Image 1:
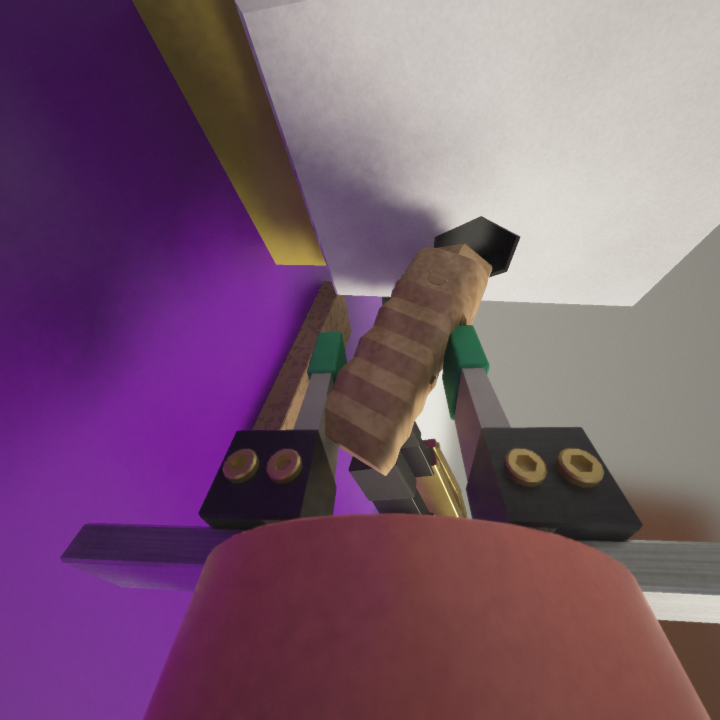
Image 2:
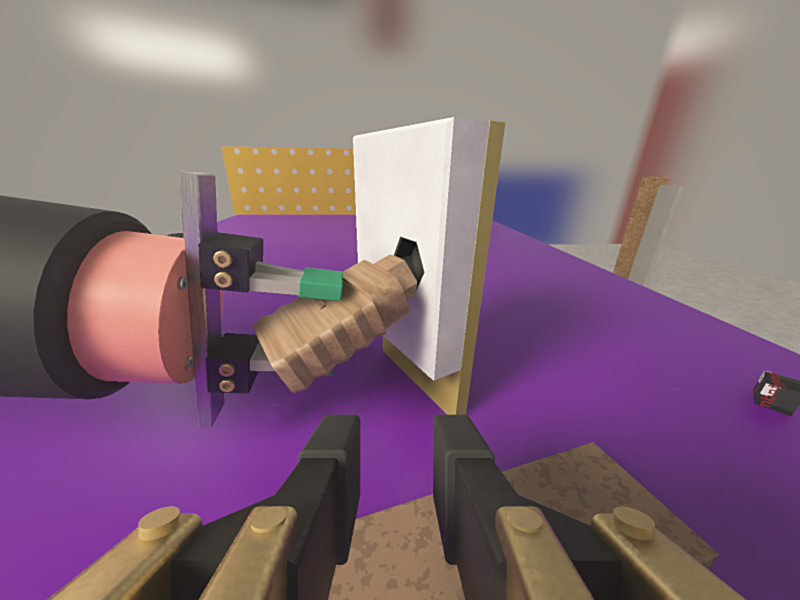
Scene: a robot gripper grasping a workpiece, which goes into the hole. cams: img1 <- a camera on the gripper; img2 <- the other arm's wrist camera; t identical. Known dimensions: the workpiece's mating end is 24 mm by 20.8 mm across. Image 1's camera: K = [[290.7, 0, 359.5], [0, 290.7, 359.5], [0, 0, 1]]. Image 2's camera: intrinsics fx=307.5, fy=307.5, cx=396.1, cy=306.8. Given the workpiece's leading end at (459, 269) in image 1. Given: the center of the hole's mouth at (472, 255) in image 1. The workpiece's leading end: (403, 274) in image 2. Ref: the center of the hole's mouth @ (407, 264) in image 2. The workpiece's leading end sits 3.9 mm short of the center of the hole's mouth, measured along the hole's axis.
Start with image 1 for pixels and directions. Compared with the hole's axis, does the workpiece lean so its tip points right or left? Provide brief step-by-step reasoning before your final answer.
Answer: Tip at (459, 269)
50 mm back along its center line: (390, 389)
If it were straight, that would be at (453, 406)
The difference has a component of 64.0 px left
At about 3.58 px/mm, that's 64.0 / 3.58 = 17.9 mm
Its back end leans asin(17.9 / 50) = 21° that way, so its tip points right
=> right
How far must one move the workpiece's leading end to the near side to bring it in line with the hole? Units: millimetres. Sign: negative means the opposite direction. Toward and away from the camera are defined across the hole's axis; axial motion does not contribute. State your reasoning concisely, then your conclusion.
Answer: Image 1: tip at (459, 269), hole at (472, 255)
Image 2: tip at (403, 274), hole at (407, 264)
Let g be the gap along the axis, d the offset away from image 1's camera, and s the offset to the right in image 1
s ≈ -4.1 mm
In image 1 it looks 4.1 mm out along the axis: 0.68 g + 0.73 d + 0.02 s = 4.1
In image 2 it looks 2.7 mm out along the axis: 0.85 g - 0.51 d - 0.11 s = 2.7
Solving: g = 3.9 mm, d = 2.1 mm
=> 2.1
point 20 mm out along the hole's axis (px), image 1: (471, 301)
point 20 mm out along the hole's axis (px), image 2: (371, 270)
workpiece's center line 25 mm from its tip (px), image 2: (361, 300)
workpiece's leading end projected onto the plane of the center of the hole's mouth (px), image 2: (410, 273)
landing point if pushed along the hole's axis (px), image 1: (459, 260)
